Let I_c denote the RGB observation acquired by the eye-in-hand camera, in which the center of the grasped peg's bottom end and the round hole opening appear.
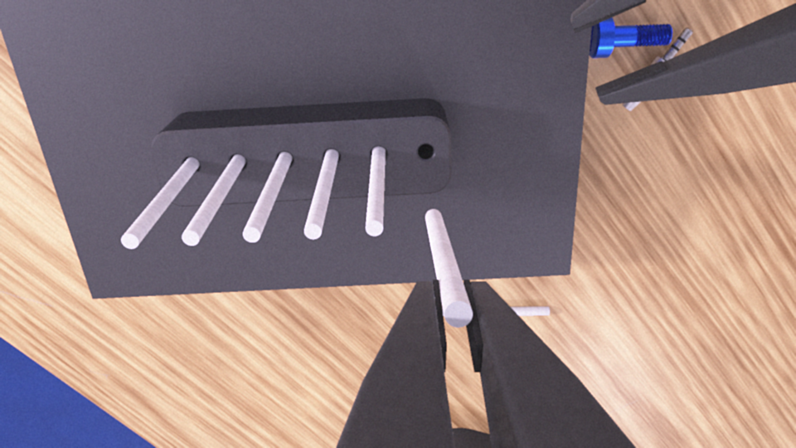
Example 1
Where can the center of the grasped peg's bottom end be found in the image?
(433, 217)
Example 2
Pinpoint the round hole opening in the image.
(426, 152)
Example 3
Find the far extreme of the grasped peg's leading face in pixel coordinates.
(434, 224)
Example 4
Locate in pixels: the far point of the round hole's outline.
(427, 159)
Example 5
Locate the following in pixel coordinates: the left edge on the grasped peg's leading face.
(425, 218)
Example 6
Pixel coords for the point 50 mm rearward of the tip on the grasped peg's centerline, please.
(448, 276)
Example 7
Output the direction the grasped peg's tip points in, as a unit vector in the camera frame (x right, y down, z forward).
[0.01, -0.23, 0.97]
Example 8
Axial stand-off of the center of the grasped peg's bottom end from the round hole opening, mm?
43 mm
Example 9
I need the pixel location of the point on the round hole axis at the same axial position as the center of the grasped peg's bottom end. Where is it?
(434, 209)
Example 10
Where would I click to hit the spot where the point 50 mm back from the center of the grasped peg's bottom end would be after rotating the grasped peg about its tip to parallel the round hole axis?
(449, 335)
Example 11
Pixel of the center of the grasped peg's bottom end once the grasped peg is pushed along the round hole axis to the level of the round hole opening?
(425, 158)
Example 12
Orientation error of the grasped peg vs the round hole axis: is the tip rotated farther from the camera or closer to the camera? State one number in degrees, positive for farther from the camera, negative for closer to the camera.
+14
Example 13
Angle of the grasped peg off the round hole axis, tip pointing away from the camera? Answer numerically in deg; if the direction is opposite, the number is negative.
+14
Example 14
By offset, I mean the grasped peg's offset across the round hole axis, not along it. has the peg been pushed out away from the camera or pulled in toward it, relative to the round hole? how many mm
pushed out away from the camera, 2 mm
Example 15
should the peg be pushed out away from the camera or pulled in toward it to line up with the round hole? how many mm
pulled in toward the camera, 2 mm
